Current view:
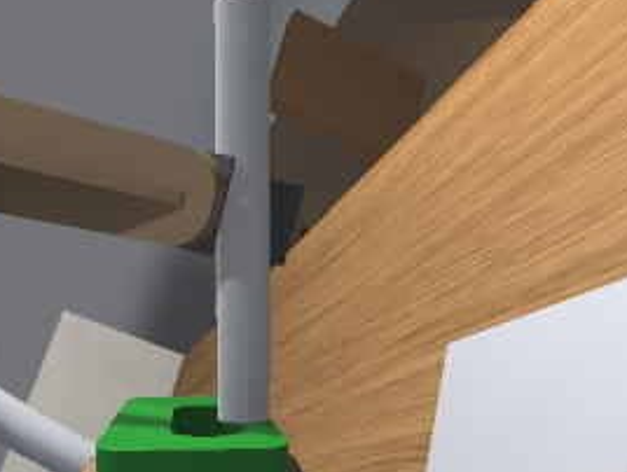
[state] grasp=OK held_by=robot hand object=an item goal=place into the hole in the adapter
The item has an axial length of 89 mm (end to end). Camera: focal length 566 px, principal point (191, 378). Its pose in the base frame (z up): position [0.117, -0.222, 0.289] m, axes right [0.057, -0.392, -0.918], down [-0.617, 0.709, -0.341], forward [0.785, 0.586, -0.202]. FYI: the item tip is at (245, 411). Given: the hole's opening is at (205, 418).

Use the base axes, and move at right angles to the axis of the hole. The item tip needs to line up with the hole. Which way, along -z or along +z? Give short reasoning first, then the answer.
Move right ≈ -9.6 mm, along [0.01, -0.43, -0.90]
Move to the far side ≈ -9.5 mm, along [0.85, 0.48, -0.22]
z: -9.6 × -0.9 + -9.5 × -0.22 = 10.7 mm
Answer: +z

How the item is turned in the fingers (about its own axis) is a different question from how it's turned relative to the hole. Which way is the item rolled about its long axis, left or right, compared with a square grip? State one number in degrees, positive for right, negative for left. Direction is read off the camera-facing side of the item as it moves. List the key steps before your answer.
Across its tip, its midline runs from (224, 411) to (267, 411)
Square in the fingers, that would run from (227, 409) to (264, 413)
So it's rolled about 28° right
Answer: 28

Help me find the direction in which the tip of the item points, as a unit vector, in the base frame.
[-0.53, 0.76, -0.37]

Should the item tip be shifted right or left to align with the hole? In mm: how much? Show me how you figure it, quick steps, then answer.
Tip at (245, 411), hole at (205, 418)
Gap along the axis ≈ 0.2 mm
Pushed straight in, it lands at (245, 411)
Its miss has a component of 40.0 px right
Scale that way ≈ 4.16 px/mm
Offset = 40.0 / 4.16 = 9.6 mm
Answer: 9.6 mm left

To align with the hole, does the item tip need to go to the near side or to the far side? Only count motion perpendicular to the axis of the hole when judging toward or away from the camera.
Near side

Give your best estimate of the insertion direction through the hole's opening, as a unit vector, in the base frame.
[-0.53, 0.76, -0.37]

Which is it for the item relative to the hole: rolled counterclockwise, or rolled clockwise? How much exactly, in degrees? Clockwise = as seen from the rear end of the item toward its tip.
9 degrees clockwise
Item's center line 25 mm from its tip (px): (245, 310)
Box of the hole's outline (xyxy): [170, 405, 245, 436]
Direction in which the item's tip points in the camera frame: [0.01, 0.99, 0.11]
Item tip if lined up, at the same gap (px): (205, 418)
